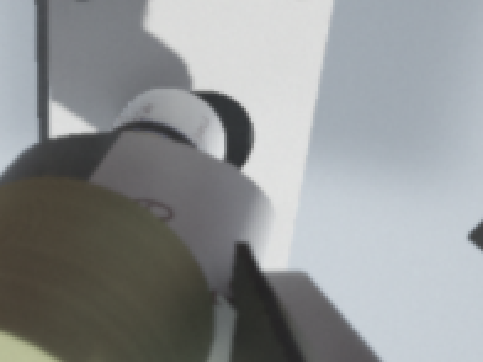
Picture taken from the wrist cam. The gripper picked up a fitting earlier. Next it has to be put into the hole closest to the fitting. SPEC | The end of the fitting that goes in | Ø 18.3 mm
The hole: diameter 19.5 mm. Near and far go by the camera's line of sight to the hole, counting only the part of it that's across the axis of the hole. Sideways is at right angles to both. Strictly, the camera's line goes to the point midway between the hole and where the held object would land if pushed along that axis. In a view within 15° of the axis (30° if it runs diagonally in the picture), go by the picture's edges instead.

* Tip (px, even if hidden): [170, 138]
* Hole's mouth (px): [198, 142]
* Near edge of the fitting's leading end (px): [156, 90]
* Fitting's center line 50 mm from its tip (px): [72, 307]
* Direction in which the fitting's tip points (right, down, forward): [0.35, -0.52, 0.78]
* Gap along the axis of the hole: 0.0062 m
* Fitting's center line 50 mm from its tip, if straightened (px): [223, 317]
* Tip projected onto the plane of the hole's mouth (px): [166, 124]
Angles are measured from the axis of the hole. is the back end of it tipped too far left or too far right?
left
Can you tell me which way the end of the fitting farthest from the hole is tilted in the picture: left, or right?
Left
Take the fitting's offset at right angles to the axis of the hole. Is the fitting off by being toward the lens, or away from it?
Toward the lens, 5.5 mm.
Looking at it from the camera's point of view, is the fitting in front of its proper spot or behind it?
front
